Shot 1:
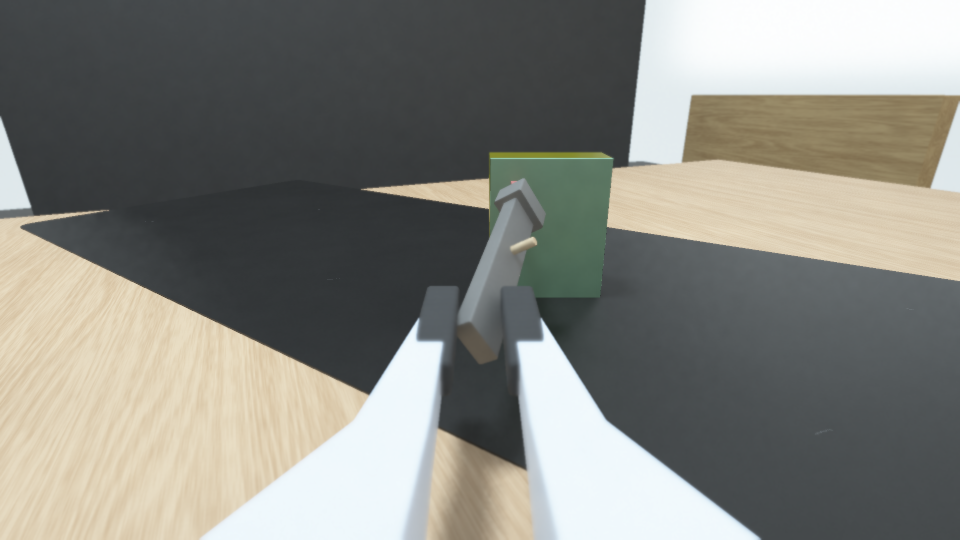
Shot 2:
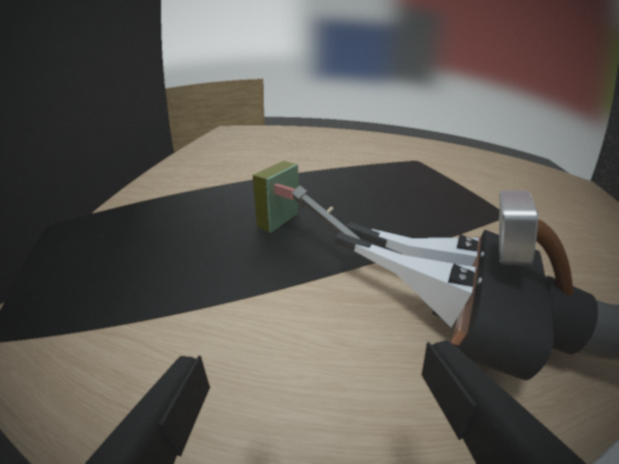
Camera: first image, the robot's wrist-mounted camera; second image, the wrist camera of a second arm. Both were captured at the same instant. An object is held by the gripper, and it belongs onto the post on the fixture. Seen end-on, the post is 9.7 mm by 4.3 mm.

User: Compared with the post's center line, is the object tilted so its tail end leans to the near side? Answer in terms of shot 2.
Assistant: yes
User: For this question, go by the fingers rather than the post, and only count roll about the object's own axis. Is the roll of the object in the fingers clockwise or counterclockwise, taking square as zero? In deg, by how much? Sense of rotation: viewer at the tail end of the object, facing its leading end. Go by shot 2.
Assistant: 33° counterclockwise
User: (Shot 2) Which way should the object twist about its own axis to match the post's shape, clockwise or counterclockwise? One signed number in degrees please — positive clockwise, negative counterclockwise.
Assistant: +32
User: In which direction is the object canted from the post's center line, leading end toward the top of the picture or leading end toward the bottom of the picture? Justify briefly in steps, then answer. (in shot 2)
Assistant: Leading end at x=297, y=193
50 mm back along its center line: x=335, y=224
If it were straight, that would be at x=344, y=208
The difference has a component of 17.6 px toward the bottom of the picture
At about 1.15 px/mm, that's 17.6 / 1.15 = 15.3 mm
Its tail end leans asin(15.3 / 50) = 18° that way, so its leading end points toward the top of the picture
So: up
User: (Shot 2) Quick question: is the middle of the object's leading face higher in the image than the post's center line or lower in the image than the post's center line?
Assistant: higher
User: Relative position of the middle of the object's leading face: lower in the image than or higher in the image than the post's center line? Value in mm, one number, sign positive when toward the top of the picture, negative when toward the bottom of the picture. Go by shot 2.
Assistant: +1.8
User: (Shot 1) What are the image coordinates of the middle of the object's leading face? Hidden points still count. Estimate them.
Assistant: x=522, y=202
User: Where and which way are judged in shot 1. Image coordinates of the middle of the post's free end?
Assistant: x=519, y=204
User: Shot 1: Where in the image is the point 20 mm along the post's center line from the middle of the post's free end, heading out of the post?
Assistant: x=524, y=217
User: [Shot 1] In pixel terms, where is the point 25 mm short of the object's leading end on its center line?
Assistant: x=511, y=235
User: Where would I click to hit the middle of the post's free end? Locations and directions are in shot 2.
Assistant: x=294, y=194
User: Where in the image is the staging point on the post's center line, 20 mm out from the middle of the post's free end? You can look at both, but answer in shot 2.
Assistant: x=311, y=200
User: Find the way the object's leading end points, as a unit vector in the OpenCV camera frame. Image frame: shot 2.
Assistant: [-0.67, -0.60, 0.44]
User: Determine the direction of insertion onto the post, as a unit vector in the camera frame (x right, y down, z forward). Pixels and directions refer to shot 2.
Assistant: [-0.84, -0.33, 0.44]
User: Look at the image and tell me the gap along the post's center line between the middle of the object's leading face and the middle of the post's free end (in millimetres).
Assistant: 3.7
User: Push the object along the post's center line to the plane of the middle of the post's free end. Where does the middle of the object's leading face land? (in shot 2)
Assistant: x=294, y=192
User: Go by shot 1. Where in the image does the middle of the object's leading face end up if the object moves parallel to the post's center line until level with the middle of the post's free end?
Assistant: x=521, y=200
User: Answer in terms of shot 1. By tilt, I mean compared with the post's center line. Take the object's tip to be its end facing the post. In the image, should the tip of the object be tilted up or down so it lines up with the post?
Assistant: down
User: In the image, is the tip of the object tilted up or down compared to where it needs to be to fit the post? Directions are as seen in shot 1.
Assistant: up
